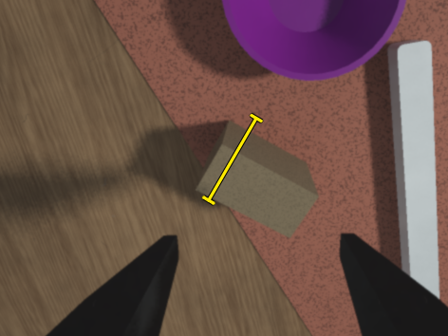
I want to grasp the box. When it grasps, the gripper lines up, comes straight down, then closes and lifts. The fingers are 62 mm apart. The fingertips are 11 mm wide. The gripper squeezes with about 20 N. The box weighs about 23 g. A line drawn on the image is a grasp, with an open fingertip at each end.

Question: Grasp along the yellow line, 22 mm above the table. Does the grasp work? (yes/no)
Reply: yes
